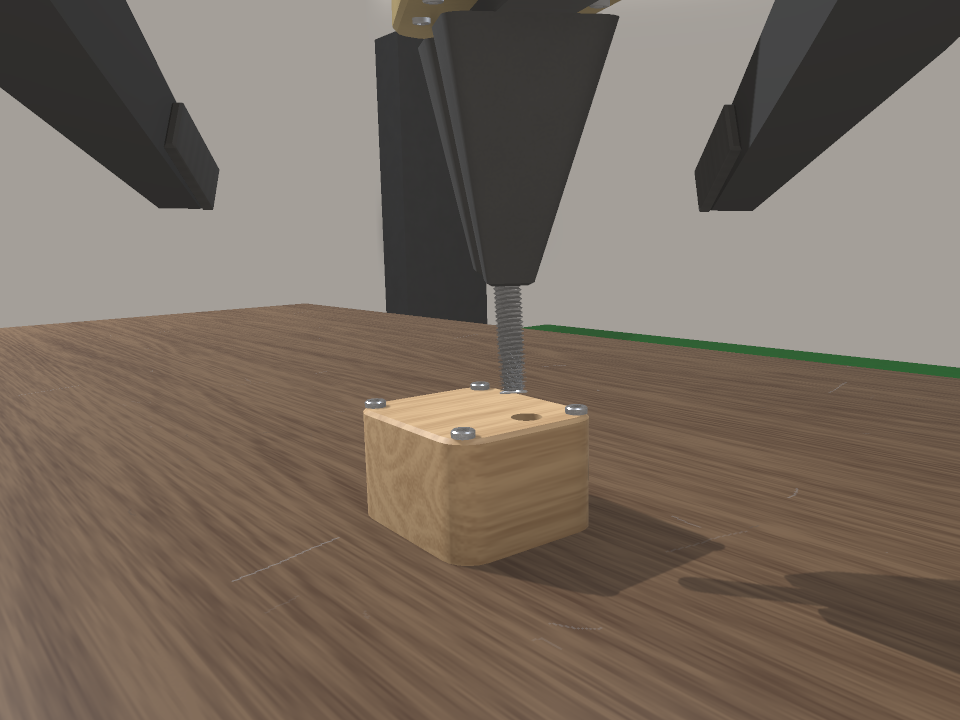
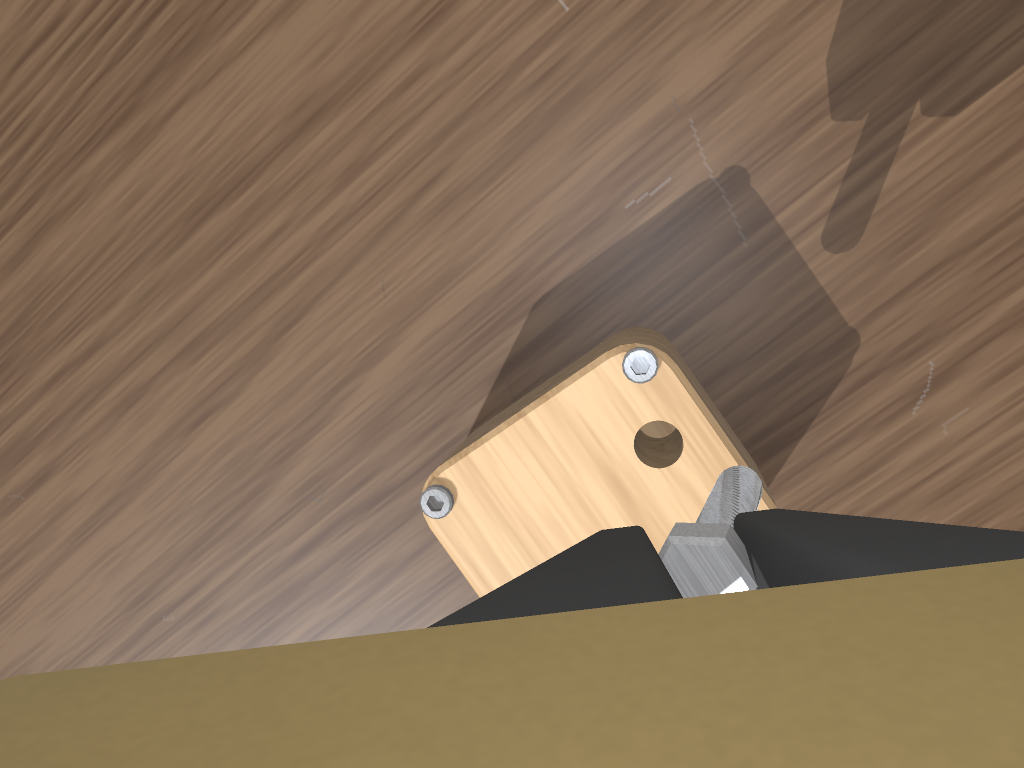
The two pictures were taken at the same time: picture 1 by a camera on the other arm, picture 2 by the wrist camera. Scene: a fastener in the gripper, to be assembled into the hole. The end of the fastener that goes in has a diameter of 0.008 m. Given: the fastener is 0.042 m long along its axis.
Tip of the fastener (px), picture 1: [513, 393]
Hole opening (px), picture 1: [526, 416]
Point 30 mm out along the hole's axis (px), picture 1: [525, 316]
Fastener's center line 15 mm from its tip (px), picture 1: [510, 339]
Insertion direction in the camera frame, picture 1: [0.02, 0.99, 0.16]
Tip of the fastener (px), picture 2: [739, 486]
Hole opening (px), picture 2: [658, 444]
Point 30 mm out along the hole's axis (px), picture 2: [660, 490]
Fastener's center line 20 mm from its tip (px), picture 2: [723, 525]
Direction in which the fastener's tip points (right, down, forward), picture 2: [0.38, -0.18, 0.91]
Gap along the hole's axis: 10 mm
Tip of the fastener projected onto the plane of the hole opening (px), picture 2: [734, 470]
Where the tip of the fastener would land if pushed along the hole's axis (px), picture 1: [514, 429]

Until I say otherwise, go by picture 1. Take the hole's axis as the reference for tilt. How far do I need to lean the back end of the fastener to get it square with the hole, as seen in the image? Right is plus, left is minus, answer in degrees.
3°

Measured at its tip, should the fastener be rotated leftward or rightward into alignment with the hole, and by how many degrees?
Leftward, 3°

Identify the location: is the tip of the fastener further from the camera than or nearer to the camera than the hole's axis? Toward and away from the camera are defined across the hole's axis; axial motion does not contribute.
Nearer

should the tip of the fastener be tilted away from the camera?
yes
